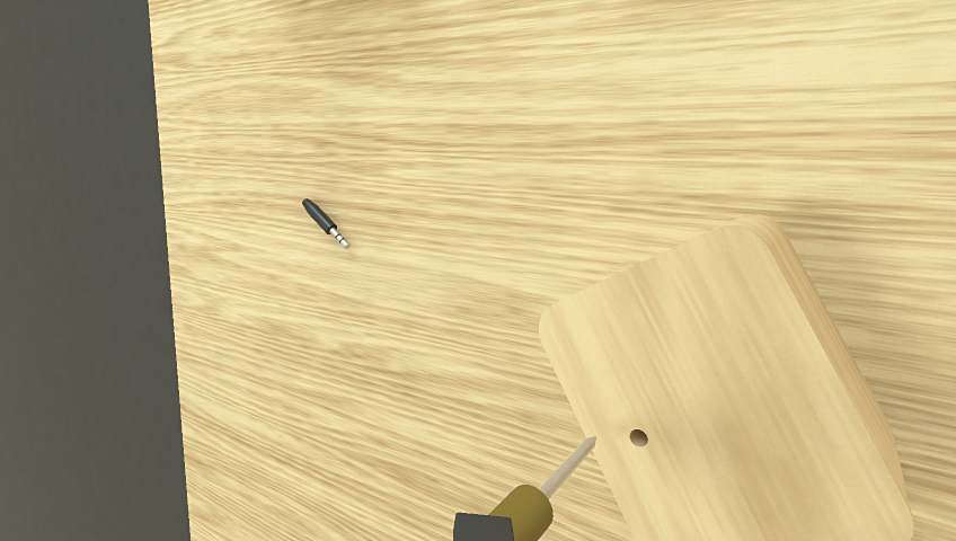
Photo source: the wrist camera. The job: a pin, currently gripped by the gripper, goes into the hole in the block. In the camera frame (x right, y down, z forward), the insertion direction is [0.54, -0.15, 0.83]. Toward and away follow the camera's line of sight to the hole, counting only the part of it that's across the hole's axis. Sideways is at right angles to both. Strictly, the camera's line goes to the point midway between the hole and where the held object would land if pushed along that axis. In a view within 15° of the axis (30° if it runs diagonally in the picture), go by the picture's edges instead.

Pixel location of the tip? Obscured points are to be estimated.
(595, 436)
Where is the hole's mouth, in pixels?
(638, 438)
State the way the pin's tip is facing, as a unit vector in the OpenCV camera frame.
[0.54, -0.14, 0.83]
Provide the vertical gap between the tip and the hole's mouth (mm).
8.2 mm
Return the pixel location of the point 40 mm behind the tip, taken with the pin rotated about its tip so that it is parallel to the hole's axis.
(533, 506)
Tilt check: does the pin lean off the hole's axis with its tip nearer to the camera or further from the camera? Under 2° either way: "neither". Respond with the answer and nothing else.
neither
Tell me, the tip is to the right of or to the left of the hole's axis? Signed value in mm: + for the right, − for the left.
-9.2
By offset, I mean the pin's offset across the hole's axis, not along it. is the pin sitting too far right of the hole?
no
